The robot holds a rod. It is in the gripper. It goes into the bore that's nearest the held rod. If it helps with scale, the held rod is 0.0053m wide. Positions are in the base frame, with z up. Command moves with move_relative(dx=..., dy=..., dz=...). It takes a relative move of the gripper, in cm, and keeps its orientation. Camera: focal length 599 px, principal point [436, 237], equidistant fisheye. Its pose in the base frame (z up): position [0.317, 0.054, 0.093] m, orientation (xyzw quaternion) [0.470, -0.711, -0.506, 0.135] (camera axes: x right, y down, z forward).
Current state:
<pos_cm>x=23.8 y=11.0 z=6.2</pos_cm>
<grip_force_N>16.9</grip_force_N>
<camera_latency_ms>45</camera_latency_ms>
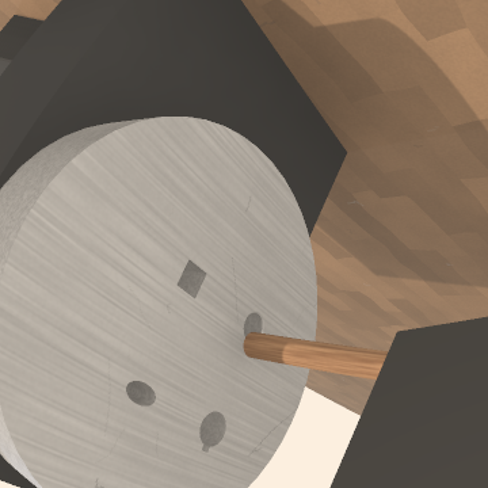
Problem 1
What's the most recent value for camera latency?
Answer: 45 ms
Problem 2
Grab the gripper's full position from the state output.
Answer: x=23.8 y=11.0 z=6.2
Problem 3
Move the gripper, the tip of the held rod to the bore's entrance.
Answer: move_relative(dx=0.0, dy=0.1, dz=-0.4)
